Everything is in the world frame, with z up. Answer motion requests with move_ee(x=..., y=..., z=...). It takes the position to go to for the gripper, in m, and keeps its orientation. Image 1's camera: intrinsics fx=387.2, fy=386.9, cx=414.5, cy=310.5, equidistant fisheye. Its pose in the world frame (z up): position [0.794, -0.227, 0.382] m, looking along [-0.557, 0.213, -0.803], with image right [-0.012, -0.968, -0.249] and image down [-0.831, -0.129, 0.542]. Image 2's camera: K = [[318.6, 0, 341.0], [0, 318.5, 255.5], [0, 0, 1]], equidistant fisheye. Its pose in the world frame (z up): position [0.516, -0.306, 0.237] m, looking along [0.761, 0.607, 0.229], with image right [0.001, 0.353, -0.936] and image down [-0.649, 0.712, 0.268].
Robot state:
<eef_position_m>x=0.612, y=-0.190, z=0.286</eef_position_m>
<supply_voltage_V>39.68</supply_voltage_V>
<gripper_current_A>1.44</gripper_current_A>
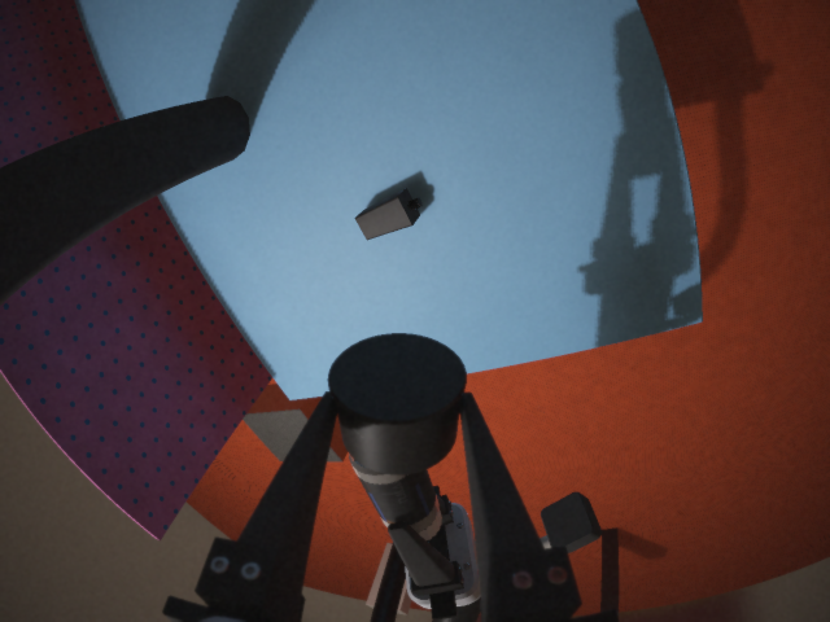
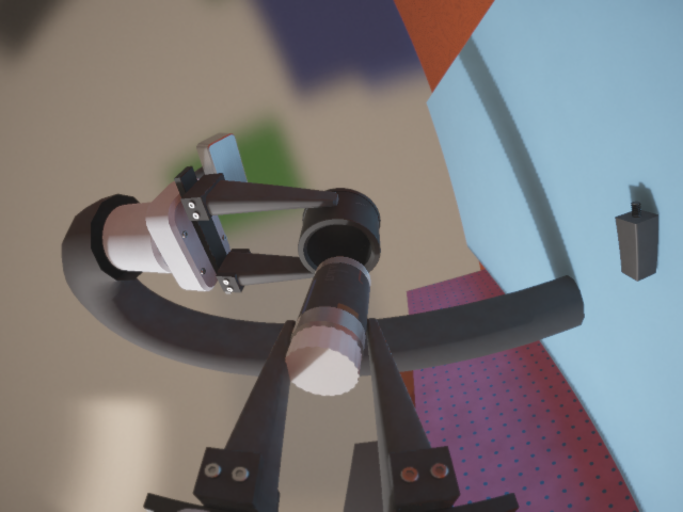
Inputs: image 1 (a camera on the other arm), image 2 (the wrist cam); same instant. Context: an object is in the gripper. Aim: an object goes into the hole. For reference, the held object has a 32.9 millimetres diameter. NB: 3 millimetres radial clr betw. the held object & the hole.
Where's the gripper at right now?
x=0.612, y=-0.190, z=0.286
